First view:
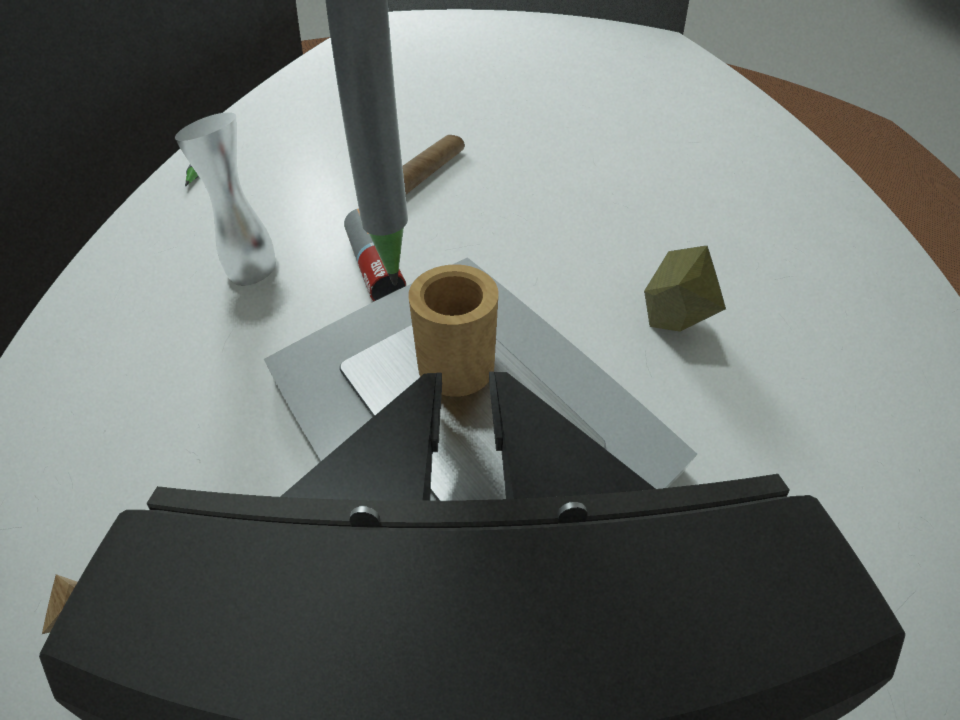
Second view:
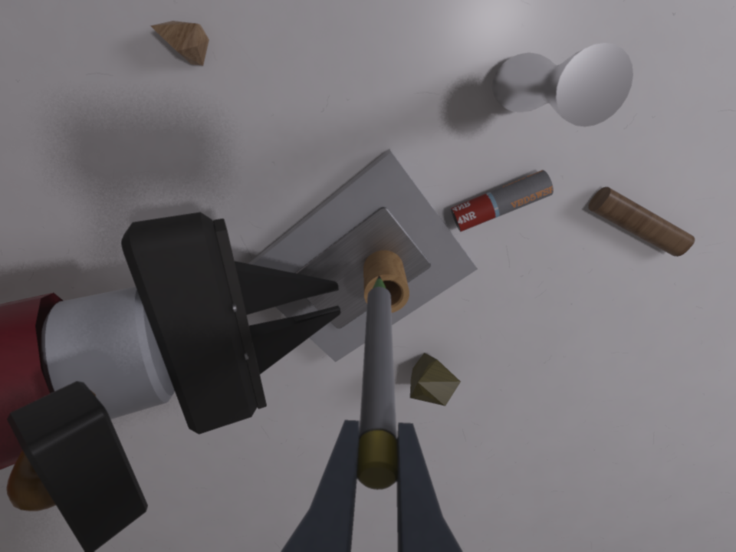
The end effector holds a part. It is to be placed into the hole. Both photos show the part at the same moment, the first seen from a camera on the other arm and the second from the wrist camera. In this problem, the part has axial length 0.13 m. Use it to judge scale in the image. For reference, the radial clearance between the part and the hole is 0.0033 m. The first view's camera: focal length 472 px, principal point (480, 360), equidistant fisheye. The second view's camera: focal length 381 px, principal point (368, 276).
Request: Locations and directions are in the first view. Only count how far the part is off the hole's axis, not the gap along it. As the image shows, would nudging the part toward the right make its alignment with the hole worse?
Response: No
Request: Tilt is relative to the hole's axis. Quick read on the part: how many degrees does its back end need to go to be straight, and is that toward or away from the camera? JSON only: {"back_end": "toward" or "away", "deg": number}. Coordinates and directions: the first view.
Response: {"back_end": "away", "deg": 3}
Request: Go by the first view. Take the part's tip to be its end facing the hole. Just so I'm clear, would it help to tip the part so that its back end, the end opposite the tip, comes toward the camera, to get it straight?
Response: No
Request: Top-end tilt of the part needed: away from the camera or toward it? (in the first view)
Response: The top end needs tilting 3° away from the camera.
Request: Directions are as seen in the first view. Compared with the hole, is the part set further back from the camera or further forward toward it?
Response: Further forward
